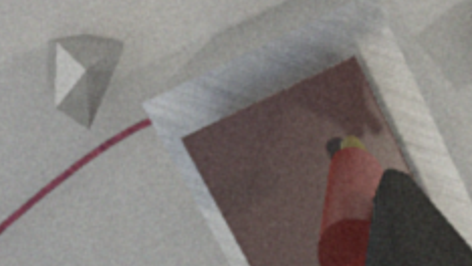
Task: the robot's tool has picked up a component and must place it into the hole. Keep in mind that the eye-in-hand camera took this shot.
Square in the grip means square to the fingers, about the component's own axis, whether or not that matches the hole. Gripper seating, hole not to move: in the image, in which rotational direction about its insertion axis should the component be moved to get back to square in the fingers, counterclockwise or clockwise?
Counterclockwise
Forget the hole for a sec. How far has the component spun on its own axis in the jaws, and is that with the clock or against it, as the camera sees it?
30 degrees with the clock
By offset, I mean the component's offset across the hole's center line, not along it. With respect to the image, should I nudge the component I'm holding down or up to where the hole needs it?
down
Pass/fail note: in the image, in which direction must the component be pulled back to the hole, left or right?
Left
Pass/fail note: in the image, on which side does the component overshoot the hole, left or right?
Right
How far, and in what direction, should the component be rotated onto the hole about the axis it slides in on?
14 degrees clockwise
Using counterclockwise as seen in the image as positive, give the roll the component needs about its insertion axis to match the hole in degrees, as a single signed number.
-14
